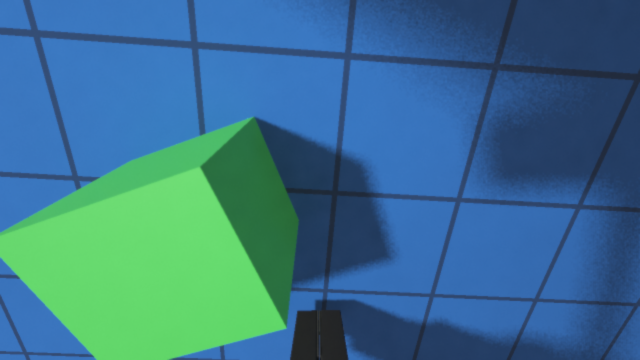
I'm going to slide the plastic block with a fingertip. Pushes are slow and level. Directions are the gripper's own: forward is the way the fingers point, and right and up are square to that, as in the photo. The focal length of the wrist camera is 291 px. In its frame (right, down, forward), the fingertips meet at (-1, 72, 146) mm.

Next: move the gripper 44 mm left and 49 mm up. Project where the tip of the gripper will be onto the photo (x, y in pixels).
(216, 240)

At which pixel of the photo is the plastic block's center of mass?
(192, 227)

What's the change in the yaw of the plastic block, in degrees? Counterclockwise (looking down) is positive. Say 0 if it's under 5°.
-19
